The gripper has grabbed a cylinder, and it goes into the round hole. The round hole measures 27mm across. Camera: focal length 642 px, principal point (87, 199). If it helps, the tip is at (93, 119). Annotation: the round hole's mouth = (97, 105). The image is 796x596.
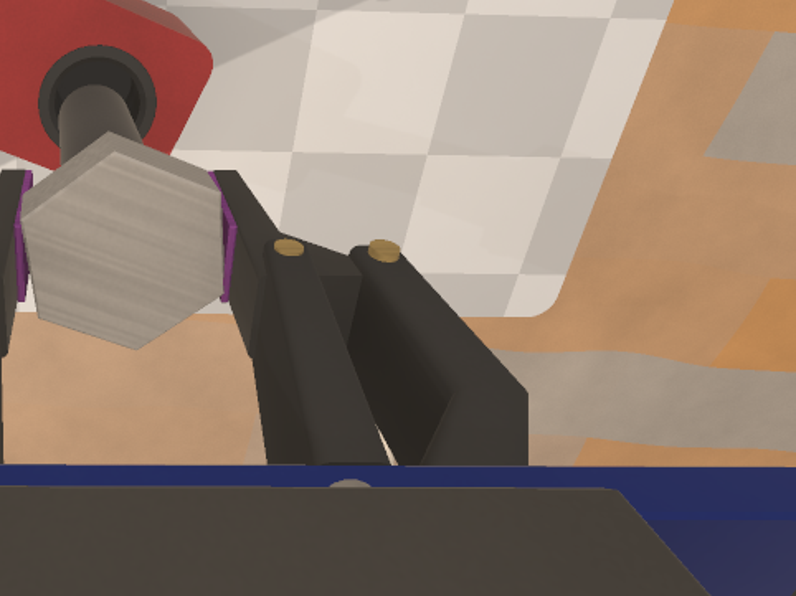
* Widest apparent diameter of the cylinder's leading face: 71 px
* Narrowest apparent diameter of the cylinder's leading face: 68 px
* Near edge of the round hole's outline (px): (92, 63)
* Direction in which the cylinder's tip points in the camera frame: [-0.05, -0.38, 0.92]
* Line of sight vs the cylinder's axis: 16°
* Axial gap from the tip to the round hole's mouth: 1 mm
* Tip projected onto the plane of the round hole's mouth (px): (93, 118)

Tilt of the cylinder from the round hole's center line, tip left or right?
Left

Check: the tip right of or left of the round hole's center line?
Left

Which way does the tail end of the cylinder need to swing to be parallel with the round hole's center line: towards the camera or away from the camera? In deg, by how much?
Away, 2°

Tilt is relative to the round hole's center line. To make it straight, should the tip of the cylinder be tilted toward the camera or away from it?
The tip should be tilted 2° toward the camera.

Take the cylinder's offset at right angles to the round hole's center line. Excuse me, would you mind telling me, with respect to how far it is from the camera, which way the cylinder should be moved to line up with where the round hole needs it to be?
Nearer the camera

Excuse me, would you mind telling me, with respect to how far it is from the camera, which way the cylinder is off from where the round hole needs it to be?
Too far from the camera
